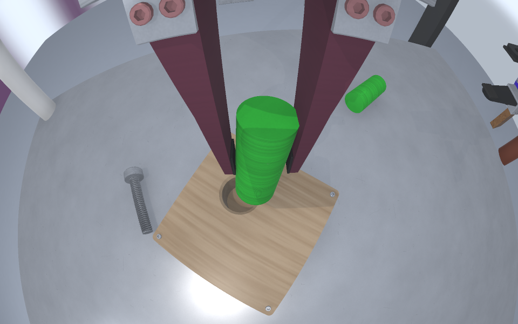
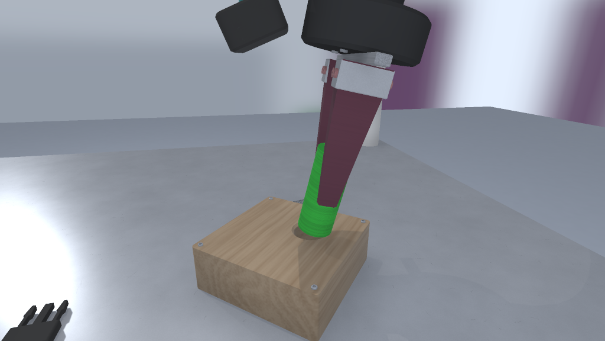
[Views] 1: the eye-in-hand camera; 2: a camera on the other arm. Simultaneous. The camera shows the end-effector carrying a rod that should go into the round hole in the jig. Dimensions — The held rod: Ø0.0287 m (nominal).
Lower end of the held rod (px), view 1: (255, 186)
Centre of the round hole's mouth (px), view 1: (239, 193)
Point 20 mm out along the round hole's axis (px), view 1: (237, 186)
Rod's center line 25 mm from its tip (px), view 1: (258, 168)
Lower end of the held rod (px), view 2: (314, 226)
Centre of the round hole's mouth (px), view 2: (310, 229)
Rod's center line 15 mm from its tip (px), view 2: (319, 211)
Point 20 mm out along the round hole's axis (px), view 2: (310, 209)
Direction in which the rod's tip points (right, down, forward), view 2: [-0.22, 0.89, 0.41]
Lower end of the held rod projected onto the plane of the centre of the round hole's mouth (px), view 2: (314, 236)
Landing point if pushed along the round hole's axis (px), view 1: (255, 190)
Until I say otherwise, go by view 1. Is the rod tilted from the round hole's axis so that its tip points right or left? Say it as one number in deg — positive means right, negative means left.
-6
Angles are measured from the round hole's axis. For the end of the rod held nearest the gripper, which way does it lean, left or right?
right
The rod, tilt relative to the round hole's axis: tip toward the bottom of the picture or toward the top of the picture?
Down
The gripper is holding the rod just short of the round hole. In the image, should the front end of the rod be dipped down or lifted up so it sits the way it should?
up
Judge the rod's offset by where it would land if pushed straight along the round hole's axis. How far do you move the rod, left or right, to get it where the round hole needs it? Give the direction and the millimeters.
11.8 mm left
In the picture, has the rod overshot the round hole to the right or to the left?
It has overshot to the right.
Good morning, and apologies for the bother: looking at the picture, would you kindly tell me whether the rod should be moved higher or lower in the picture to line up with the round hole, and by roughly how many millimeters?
Lower, by 2.7 mm
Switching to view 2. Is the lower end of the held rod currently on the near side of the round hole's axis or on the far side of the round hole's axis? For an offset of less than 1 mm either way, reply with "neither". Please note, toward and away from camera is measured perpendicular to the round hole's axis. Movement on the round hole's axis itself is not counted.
Near side
